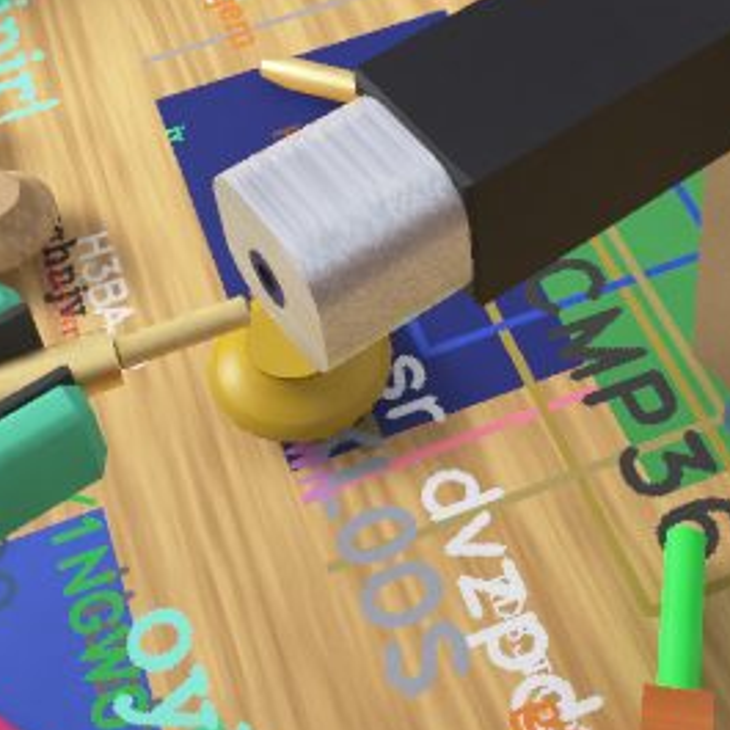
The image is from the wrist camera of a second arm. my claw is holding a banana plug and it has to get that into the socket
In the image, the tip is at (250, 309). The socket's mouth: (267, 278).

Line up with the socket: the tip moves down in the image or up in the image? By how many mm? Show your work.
Tip at (250, 309), socket at (267, 278)
Gap along the axis ≈ 3.4 mm
Pushed straight in, it lands at (272, 295)
Its miss has a component of 17.8 px down in the image
Scale that way ≈ 7.82 px/mm
Offset = 17.8 / 7.82 = 2.3 mm
=> up, 2.3 mm
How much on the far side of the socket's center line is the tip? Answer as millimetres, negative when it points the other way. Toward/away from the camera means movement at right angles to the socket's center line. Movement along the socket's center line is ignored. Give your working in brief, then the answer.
Tip at (250, 309), socket at (267, 278)
Gap along the axis ≈ 3.4 mm
Pushed straight in, it lands at (272, 295)
Its miss has a component of 3.9 px farther from the camera
Scale that way ≈ 1.8 px/mm
Offset = 3.9 / 1.8 = 2.2 mm
=> 2.2
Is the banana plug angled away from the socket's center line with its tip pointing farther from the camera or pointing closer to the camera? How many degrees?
closer, 4°
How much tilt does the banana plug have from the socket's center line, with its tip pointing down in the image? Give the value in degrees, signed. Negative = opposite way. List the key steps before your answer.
Tip at (250, 309)
30 mm back along its center line: (20, 388)
If it were straight, that would be at (39, 433)
The difference has a component of 48.9 px up in the image
At about 8.21 px/mm, that's 48.9 / 8.21 = 6.0 mm
Its rear end leans asin(6.0 / 30) = 12° that way, so its tip points down in the image
=> 12
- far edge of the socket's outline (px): (263, 280)
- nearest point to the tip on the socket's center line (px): (244, 291)
